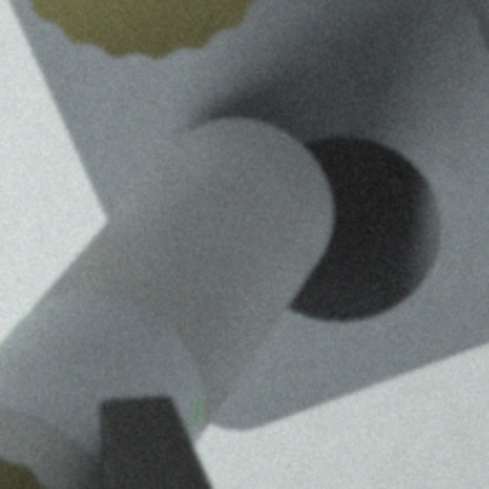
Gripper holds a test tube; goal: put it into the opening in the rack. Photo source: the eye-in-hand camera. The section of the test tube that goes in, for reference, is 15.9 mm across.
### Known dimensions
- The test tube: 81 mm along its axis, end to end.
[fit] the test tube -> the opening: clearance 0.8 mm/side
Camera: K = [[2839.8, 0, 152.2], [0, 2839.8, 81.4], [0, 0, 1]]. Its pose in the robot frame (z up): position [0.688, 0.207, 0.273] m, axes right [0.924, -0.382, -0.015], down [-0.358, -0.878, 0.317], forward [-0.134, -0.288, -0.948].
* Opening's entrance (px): (341, 230)
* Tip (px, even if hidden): (246, 201)
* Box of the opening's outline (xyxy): [241, 136, 441, 322]
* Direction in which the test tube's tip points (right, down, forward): [0.30, -0.31, 0.90]
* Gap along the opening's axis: 3 mm
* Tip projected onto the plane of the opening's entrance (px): (246, 188)
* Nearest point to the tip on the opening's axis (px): (343, 243)
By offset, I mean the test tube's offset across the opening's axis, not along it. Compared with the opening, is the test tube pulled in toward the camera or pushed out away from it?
Pulled in
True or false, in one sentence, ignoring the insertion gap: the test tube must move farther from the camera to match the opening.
True, it must move farther from the camera.
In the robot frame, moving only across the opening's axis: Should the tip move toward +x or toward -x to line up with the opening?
+x
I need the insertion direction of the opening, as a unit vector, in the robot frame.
[0.00, 0.00, -1.00]
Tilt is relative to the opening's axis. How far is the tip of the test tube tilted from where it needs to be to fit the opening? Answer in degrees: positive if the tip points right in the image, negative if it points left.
+17°
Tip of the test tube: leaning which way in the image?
Right
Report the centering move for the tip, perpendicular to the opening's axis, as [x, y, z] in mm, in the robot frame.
[6.3, -6.8, 0.0]
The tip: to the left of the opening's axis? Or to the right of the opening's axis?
Left
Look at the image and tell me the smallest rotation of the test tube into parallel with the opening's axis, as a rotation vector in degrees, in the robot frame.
[6, 16, 0]
